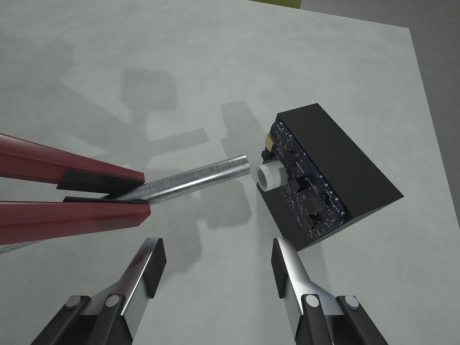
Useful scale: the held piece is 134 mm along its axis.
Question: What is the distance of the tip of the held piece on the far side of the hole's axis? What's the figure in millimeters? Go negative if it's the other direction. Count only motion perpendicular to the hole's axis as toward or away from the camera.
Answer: -12.4
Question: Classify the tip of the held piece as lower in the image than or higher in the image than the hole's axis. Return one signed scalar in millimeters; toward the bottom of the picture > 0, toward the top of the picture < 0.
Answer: -12.3
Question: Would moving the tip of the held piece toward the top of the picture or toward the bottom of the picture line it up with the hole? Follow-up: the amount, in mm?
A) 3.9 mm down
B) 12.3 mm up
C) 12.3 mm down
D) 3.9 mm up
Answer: C
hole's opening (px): (261, 178)
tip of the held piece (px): (245, 164)
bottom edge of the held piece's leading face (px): (249, 174)
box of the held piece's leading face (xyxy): [241, 154, 250, 174]
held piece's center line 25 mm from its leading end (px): (207, 176)
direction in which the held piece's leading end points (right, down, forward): [0.93, -0.29, 0.21]
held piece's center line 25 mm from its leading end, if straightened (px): (207, 176)
